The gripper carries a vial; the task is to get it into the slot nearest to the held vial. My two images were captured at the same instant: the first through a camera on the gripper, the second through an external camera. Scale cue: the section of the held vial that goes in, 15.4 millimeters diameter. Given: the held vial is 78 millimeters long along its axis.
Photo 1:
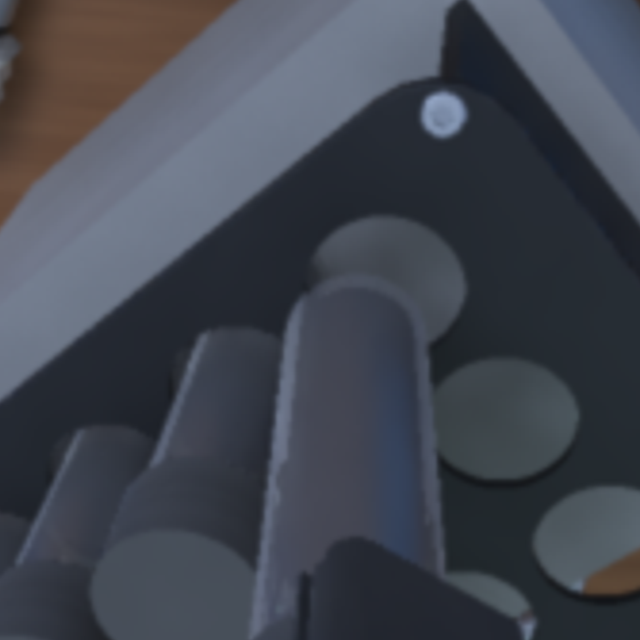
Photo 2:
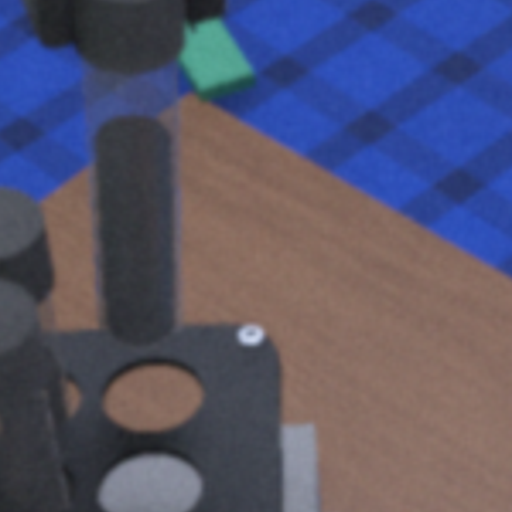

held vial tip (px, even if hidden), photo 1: (355,336)
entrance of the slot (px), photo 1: (384,292)
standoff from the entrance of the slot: 14.9 mm
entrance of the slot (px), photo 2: (152,393)
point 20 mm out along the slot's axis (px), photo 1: (371,372)
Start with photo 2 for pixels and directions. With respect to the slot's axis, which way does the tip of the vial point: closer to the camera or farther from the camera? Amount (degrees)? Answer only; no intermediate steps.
farther, 1.5°
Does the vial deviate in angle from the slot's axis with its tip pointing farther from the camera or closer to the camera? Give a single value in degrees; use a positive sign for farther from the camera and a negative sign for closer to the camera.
+1.5
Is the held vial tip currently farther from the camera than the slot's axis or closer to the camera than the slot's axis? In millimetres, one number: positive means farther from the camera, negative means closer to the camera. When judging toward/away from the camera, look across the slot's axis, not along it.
+2.8
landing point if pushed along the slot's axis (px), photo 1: (366,278)
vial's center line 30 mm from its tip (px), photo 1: (353,472)
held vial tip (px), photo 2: (140,325)
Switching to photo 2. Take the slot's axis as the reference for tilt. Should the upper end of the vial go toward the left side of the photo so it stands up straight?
Yes
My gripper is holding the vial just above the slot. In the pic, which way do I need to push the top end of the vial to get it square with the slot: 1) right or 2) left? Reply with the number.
2
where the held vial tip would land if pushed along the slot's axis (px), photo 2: (149,383)
